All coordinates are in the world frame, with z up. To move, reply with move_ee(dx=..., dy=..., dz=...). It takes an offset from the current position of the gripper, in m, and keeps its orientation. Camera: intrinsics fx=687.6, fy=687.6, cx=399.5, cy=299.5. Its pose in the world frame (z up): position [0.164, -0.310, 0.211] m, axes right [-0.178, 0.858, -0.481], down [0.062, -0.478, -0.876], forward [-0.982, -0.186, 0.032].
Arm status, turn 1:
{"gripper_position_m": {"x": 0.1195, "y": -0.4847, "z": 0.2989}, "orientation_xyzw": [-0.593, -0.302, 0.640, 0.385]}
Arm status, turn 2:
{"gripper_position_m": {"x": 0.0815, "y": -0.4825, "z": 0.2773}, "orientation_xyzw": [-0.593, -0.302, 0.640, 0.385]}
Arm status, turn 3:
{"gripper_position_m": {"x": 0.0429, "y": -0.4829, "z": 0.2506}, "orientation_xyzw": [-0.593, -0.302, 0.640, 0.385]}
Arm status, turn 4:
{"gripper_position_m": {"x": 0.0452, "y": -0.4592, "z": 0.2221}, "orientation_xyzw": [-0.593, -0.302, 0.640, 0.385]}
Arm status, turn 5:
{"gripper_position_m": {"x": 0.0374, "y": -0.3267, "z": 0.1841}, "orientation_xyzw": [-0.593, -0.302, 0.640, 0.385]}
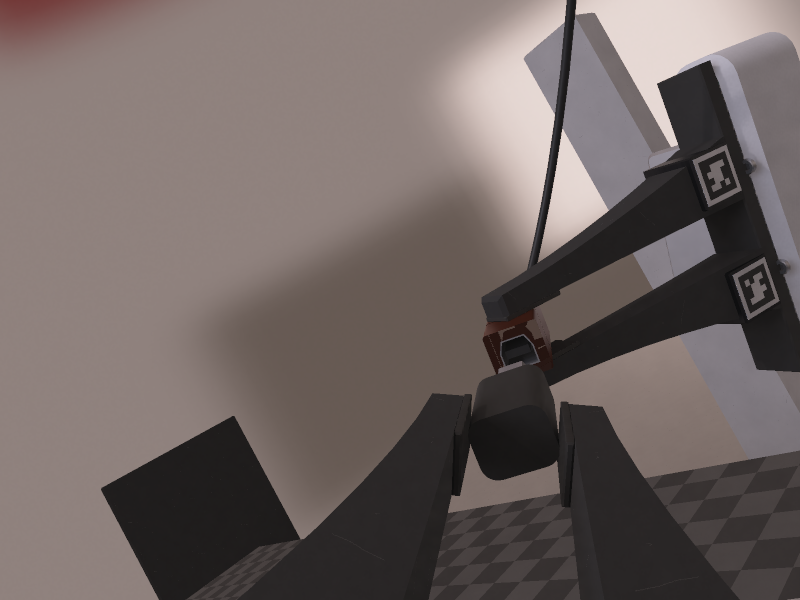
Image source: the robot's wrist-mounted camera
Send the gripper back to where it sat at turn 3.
move_ee(dx=0.0055, dy=-0.1562, dz=0.0665)
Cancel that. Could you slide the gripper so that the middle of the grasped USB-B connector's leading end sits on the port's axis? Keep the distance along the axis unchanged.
move_ee(dx=0.0000, dy=0.0000, dz=0.0000)
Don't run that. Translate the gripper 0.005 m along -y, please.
move_ee(dx=0.0000, dy=-0.0050, dz=0.0000)
